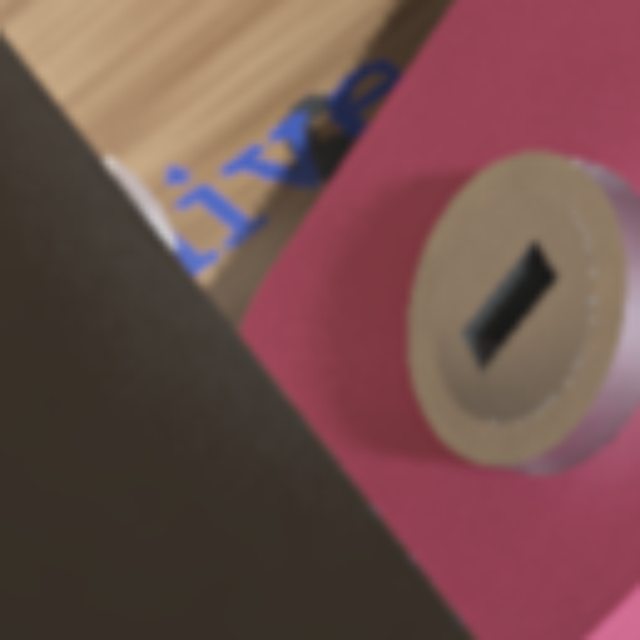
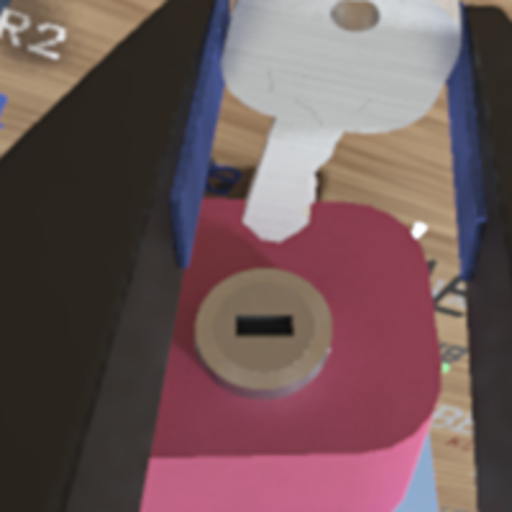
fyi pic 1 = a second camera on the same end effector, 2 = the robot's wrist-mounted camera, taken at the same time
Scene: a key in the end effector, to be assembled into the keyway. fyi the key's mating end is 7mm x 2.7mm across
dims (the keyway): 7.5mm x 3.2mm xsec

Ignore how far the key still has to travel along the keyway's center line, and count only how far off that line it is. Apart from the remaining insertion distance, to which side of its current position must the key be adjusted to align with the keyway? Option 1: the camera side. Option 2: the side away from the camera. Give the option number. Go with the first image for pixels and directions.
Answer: 2
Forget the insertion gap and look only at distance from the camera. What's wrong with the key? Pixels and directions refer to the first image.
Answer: Too close to the camera.
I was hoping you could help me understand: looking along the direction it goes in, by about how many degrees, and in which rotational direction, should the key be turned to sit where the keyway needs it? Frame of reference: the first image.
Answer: 4.9° counterclockwise
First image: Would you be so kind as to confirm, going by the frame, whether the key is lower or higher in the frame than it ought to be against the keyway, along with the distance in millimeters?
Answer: Lower, 1.1 mm
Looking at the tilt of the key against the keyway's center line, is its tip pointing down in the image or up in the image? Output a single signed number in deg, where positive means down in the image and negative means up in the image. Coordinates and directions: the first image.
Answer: 1.9
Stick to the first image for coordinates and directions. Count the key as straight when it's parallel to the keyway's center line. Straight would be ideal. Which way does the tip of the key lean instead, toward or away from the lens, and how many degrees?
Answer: Away from the lens, 10.7°
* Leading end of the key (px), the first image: (157,240)
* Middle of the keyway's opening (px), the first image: (508,306)
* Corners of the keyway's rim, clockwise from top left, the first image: (536,238), (560,278), (482,373), (461,332)
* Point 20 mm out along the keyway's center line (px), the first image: (187,226)
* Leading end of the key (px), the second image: (271,229)
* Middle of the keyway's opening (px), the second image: (264,325)
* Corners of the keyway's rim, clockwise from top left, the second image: (235,314), (293,314), (293,336), (234,336)
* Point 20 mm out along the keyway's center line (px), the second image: (272,230)
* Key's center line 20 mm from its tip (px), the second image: (309,125)
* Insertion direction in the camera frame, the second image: [-0.13, 0.74, 0.65]
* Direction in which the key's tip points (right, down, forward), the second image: [-0.27, 0.64, 0.72]
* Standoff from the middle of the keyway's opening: 22.1 mm
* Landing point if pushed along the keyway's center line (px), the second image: (262,336)
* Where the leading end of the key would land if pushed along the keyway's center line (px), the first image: (517,329)
